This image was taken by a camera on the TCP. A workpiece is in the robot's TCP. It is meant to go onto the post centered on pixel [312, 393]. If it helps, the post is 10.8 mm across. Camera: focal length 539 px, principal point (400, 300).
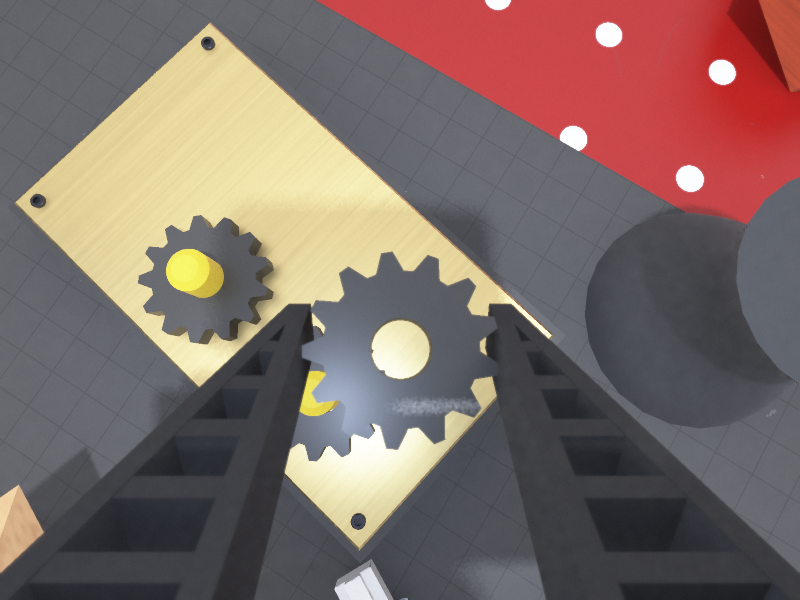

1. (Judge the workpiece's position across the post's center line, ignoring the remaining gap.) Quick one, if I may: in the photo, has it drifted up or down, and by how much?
Up, 9.2 mm

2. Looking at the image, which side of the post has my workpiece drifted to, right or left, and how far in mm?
Right, 20.9 mm

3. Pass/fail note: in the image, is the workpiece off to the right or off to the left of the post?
Off to the right
